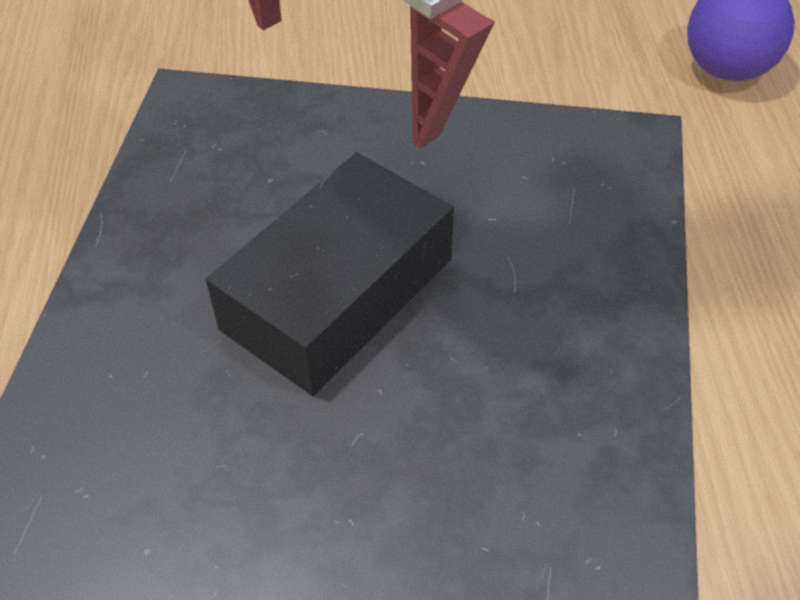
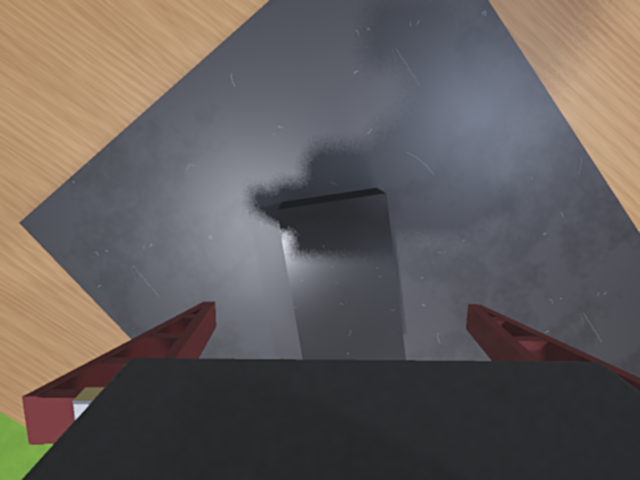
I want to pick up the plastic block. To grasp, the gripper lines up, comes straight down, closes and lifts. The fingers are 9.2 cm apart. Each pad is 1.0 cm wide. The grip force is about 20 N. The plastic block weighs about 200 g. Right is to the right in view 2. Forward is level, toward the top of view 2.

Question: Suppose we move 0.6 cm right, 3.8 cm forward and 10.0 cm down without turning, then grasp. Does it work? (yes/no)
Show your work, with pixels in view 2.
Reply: Open fingertips: (263, 187) and (421, 189)
Their height above the table: 1.6 cm
Way in: clear.
The fingers overlap it by 2.2 cm from their tips.
They meet a corner or a slope.
That's too steep for friction to hold.
Answer: no

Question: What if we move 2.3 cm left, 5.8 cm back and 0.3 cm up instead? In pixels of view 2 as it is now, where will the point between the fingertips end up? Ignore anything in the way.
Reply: (280, 459)

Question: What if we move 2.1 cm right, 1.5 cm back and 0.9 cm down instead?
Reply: (392, 341)
